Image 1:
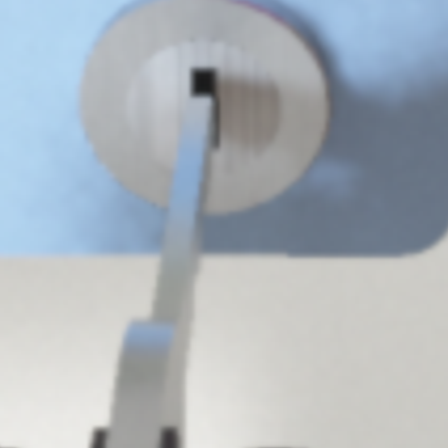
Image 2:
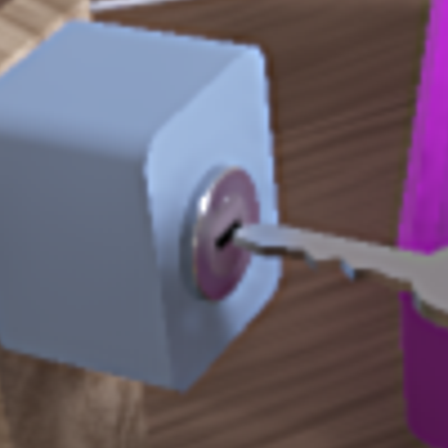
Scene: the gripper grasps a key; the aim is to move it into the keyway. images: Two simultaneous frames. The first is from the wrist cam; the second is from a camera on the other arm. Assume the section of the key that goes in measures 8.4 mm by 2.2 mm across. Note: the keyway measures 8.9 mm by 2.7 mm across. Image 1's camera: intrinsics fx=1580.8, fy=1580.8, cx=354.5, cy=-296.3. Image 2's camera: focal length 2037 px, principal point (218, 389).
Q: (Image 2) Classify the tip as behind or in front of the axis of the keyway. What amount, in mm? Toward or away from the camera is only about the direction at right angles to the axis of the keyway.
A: 0.0 mm
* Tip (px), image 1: (202, 119)
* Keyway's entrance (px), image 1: (204, 109)
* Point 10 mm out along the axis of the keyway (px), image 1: (195, 172)
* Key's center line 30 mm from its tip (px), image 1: (169, 346)
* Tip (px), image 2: (237, 236)
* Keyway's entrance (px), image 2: (228, 235)
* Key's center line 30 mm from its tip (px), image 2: (398, 269)
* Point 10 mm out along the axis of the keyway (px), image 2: (280, 245)
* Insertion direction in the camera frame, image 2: [-0.88, -0.21, 0.43]
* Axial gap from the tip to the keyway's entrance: 1.8 mm
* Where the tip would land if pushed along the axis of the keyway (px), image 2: (228, 234)
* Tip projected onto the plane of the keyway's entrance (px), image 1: (204, 109)
